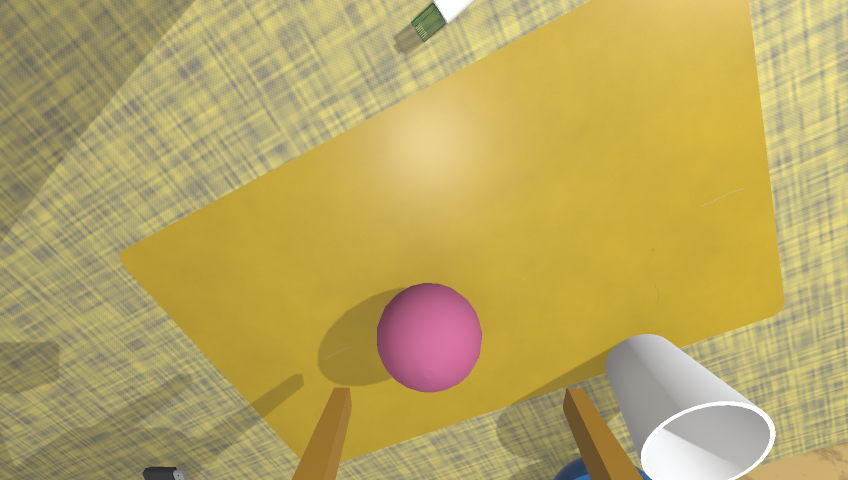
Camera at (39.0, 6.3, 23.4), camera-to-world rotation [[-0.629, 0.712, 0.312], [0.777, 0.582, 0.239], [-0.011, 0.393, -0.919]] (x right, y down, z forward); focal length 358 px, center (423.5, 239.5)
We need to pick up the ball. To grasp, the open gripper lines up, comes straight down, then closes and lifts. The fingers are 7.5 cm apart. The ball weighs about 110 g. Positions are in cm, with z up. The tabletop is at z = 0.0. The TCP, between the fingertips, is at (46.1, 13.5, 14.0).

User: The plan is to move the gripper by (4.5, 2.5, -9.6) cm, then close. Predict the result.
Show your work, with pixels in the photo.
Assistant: Open fingertips: (372, 337) and (487, 337)
Their height above the table: 4.3 cm
Way in: clear.
The fingers overlap it by 2.8 cm from their tips.
Width at the pads: 6.7 cm
Once gripped, the pads press on it about 10° from head-on.
Weight: about 110 g
Center of mass: (429, 335), 0.5 cm horizontally from the middle of where it's gripped
The pads can hold that.
Answer: It's held firmly, and lifts cleanly.
